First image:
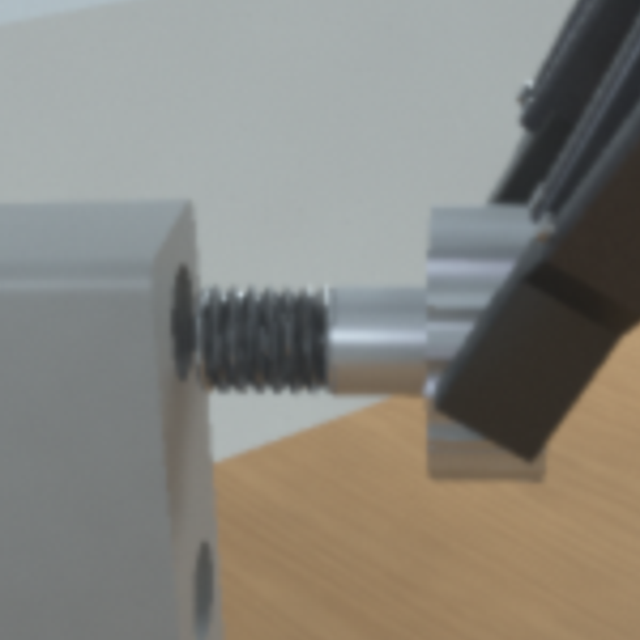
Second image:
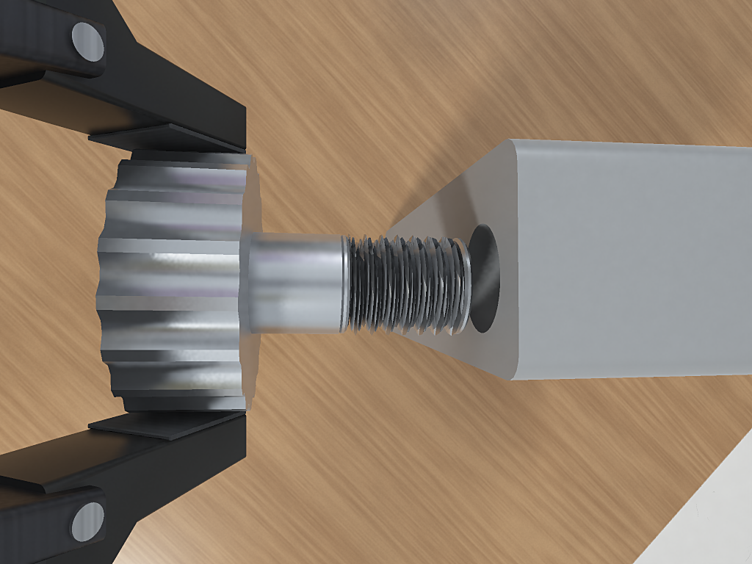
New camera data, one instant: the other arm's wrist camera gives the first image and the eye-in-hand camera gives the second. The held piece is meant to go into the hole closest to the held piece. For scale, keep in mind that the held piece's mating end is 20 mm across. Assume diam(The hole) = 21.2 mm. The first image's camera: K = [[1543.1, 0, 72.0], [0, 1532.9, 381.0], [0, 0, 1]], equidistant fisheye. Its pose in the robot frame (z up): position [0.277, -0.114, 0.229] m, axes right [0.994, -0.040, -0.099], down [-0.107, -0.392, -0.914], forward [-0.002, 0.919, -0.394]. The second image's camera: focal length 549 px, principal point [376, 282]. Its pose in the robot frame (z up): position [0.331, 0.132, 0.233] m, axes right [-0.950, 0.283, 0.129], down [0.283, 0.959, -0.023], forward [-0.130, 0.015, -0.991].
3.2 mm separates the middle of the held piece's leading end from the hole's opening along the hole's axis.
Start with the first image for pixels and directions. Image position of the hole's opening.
[183, 322]

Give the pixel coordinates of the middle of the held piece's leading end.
[204, 339]

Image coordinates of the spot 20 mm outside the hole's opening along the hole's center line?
[296, 322]

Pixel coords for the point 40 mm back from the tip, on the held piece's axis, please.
[429, 342]

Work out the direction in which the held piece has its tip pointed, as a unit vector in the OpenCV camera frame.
[-0.96, -0.02, 0.28]

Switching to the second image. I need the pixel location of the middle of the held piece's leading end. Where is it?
[459, 286]

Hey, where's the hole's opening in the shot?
[480, 278]

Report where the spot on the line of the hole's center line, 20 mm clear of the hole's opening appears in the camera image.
[378, 278]

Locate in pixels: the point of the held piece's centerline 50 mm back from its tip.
[201, 282]

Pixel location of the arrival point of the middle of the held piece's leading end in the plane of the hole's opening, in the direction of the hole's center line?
[474, 286]

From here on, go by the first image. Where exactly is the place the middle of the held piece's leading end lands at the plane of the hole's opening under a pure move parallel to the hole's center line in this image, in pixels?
[186, 339]

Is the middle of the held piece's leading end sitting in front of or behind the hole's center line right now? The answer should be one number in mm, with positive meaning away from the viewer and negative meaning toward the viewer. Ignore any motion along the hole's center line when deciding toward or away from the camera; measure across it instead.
+2.8

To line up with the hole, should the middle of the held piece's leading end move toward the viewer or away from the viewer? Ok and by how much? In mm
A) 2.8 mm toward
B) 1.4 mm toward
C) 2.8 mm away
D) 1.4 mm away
A

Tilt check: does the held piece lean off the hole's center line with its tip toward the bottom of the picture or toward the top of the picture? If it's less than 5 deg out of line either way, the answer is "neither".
neither

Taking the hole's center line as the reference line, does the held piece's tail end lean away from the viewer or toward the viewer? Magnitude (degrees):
Toward, 1 deg

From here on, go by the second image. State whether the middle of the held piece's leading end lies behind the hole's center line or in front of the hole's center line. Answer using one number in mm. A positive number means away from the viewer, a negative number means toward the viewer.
+3.8

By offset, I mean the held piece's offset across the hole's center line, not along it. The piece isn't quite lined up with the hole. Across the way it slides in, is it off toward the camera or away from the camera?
away

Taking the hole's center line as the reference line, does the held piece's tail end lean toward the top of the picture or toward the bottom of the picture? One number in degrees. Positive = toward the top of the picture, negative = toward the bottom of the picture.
+1
